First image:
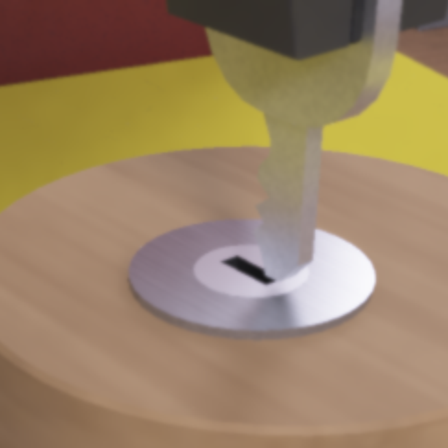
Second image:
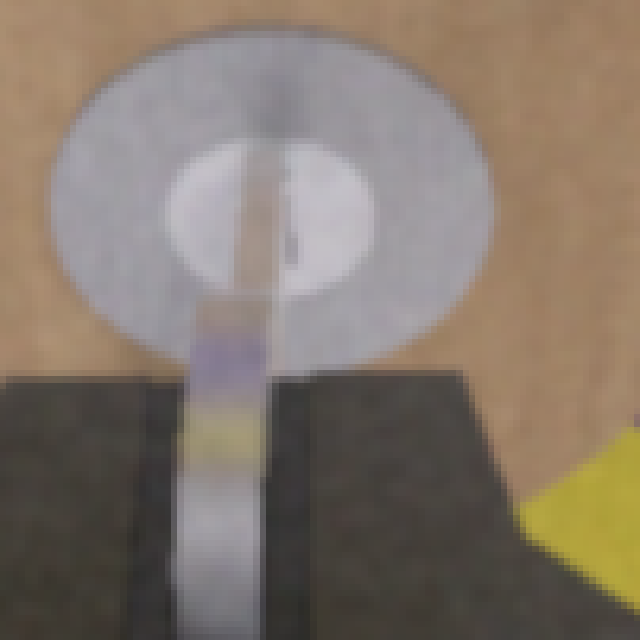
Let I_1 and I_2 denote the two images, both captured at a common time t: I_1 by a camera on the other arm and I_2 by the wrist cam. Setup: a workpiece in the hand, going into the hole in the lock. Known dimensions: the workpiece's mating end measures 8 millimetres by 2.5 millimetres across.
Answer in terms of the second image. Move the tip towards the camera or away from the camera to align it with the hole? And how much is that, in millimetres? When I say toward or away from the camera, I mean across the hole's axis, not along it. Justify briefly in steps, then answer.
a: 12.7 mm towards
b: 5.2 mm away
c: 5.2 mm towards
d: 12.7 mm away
The second image: tip at (270, 171), hole at (270, 220)
The first image: tip at (280, 275), hole at (251, 270)
Let g be the gap along the axis, d the offset away from the second image's camera, and s the offset to the right in the second image
s ≈ -0.2 mm
In the second image it looks -3.2 mm out along the axis: 0.63 g + 0.78 d = -3.2
In the first image it looks -0.5 mm out along the axis: 0.9 g + 0.34 d - 0.28 s = -0.5
Solving: g = 1.3 mm, d = -5.2 mm
Answer: b
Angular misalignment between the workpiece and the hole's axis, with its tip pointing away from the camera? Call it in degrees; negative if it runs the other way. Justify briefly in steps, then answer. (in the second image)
If it were straight, the workpiece would be seen about 37° from end-on
It's seen about 38° from end-on
Its tail end leans 38 - 37 = 1° away from the camera, so its tip points towards the camera
Answer: -1
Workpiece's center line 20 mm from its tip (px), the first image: (290, 106)
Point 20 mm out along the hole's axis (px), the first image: (257, 107)
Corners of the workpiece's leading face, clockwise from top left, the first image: (265, 275), (280, 269), (294, 276), (279, 281)
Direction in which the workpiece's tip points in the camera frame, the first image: [-0.02, 0.80, 0.59]
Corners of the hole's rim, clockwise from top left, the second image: (245, 171), (290, 170), (294, 266), (252, 267)
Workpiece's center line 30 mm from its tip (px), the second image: (245, 533)
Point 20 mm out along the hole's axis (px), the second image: (262, 435)
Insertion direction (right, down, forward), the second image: [-0.01, -0.73, 0.68]
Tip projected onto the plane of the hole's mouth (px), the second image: (270, 158)
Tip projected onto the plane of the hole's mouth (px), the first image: (279, 286)
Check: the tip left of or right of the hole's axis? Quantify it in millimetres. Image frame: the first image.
Right, 3.5 mm
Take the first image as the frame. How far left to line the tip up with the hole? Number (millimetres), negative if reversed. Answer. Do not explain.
3.5
